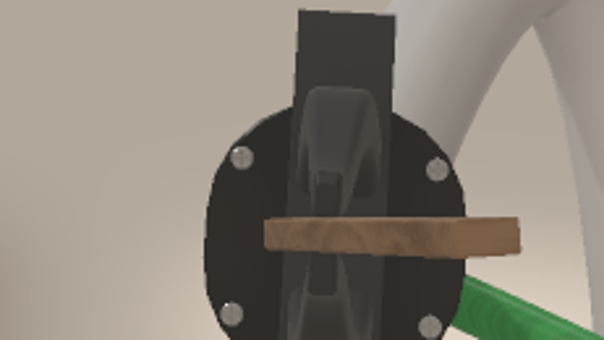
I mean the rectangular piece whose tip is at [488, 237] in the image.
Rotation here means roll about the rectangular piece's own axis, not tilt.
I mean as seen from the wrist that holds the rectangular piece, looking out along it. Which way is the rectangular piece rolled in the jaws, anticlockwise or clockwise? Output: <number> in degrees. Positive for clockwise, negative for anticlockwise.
7

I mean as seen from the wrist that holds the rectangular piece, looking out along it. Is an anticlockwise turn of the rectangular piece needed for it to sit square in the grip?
Yes
